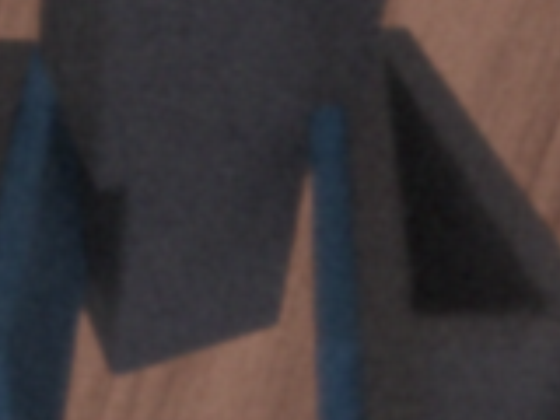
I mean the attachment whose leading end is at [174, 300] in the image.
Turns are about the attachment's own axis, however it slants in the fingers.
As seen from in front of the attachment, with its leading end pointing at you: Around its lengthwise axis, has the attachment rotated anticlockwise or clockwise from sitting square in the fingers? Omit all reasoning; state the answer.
clockwise
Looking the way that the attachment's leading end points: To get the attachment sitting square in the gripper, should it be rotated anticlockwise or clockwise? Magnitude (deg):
22° clockwise
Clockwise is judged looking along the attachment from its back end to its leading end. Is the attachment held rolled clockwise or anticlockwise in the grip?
anticlockwise
